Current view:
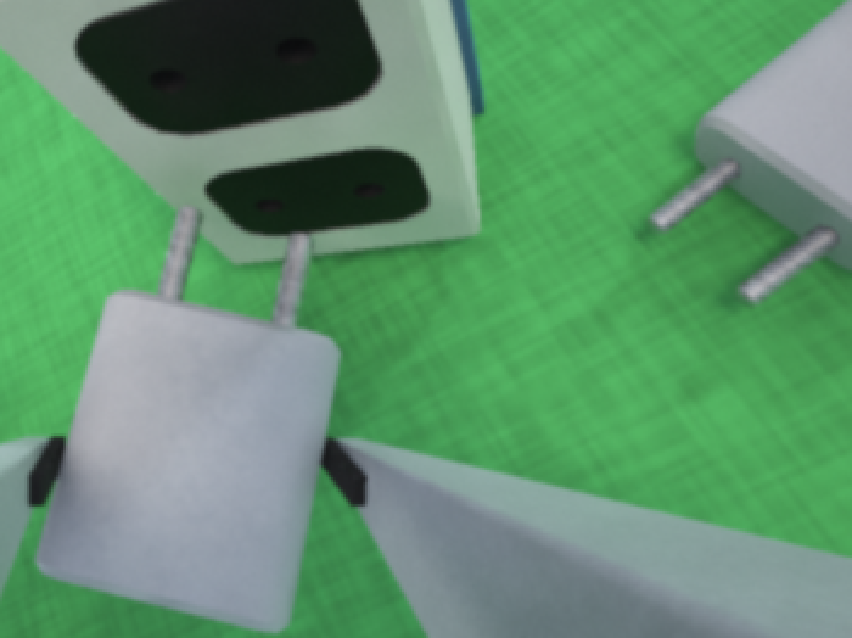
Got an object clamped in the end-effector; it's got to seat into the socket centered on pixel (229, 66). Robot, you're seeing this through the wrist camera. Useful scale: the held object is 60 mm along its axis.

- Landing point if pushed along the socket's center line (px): [248, 163]
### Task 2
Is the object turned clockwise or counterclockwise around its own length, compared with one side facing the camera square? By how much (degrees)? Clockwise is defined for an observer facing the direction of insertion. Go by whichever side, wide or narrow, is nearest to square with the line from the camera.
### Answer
Clockwise, 1.0°
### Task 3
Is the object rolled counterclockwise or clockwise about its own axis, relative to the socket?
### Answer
Clockwise
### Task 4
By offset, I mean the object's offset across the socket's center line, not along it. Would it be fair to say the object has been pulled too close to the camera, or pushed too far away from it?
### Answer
pushed
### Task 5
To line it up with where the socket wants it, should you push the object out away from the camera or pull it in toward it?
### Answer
Pull in
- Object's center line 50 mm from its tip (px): [175, 527]
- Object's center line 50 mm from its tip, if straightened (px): [238, 536]
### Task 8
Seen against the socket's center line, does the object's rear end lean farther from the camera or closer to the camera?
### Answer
Farther
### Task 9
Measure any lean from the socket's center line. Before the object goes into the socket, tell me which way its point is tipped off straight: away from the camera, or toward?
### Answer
Toward
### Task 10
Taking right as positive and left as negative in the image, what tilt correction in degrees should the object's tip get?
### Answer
-10.9°
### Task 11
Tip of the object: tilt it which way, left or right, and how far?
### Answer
10.9° to the left
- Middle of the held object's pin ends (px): [246, 223]
